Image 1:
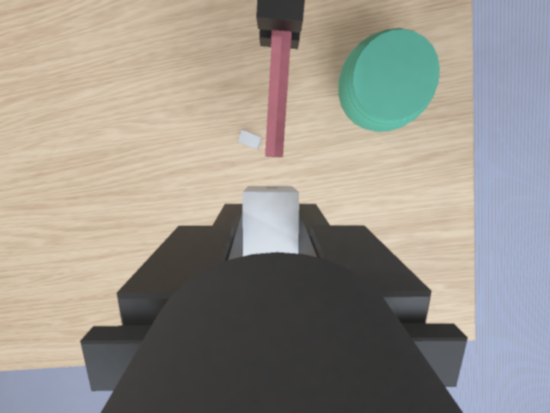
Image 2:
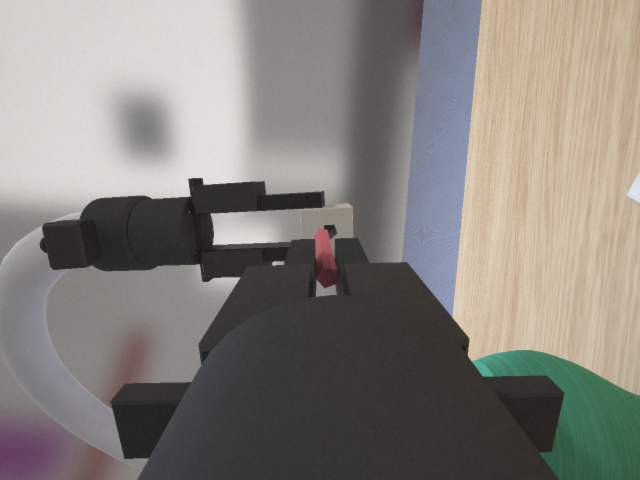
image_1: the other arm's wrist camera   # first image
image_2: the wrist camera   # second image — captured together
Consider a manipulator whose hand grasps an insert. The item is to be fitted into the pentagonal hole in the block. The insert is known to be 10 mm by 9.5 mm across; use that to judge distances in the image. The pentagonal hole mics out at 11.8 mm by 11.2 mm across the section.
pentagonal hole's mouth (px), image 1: [274, 187]
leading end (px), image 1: [273, 156]
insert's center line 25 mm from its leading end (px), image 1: [276, 109]
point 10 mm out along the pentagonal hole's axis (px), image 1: [274, 170]
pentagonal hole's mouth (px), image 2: [329, 231]
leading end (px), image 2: [321, 234]
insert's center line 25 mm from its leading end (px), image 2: [322, 243]
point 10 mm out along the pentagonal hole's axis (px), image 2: [330, 233]
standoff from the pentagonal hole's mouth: 17.4 mm
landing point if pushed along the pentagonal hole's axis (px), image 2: [321, 231]
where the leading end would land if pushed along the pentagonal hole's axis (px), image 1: [273, 188]
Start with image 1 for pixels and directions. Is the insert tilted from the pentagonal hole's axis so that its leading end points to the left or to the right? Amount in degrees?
3.5° left
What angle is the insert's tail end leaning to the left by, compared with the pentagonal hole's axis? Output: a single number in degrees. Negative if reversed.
-3.5
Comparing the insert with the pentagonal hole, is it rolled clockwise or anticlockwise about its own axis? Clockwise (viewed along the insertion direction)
clockwise
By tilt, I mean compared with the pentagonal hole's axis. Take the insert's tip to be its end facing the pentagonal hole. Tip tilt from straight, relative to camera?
1.5° toward the camera.
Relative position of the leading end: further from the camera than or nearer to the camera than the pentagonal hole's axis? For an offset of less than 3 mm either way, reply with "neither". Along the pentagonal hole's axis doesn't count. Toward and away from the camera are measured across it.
nearer
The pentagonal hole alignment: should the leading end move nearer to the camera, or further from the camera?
further
